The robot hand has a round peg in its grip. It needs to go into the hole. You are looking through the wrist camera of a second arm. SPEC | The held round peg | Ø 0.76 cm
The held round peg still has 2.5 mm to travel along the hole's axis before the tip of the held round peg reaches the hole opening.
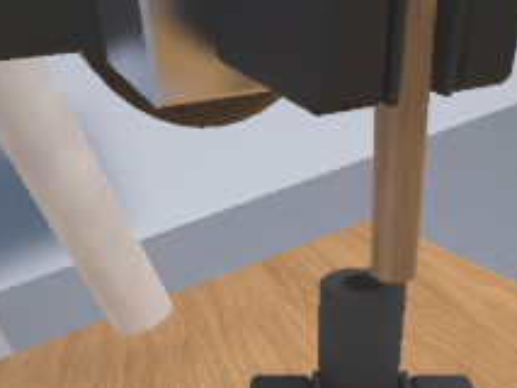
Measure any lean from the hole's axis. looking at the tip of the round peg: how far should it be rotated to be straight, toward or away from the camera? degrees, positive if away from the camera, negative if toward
-5°

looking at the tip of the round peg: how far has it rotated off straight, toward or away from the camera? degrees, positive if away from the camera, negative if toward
+5°

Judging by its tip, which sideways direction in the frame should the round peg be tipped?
Left

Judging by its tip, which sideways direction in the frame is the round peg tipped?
Right

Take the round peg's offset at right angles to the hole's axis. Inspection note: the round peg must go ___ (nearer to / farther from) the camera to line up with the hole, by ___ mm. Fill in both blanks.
Farther from, 3.0 mm

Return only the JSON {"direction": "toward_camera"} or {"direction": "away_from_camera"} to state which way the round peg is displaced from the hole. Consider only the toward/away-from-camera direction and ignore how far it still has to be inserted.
{"direction": "toward_camera"}

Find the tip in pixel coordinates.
(393, 277)

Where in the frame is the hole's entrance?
(362, 282)

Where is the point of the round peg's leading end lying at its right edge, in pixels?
(410, 277)

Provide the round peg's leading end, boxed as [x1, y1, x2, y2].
[376, 269, 410, 285]

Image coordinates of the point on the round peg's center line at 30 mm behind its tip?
(402, 84)

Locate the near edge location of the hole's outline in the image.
(361, 291)

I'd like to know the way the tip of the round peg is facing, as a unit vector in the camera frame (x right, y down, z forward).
[0.04, 0.85, 0.53]

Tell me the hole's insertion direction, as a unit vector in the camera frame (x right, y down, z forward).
[0.00, 0.89, 0.45]

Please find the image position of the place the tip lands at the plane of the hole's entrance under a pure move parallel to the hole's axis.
(392, 291)
